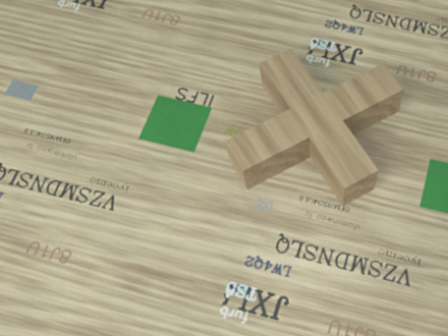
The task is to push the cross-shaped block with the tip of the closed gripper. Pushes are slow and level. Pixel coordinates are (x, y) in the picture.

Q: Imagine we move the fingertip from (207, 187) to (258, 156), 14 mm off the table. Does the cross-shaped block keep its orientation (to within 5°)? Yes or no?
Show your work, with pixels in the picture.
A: In the picture, it goes mostly right.
The center of mass is at (316, 125).
The push's line passes through the center of mass.
Pushing right, through the center of mass, slides it with almost no turn.
Answer: Yes
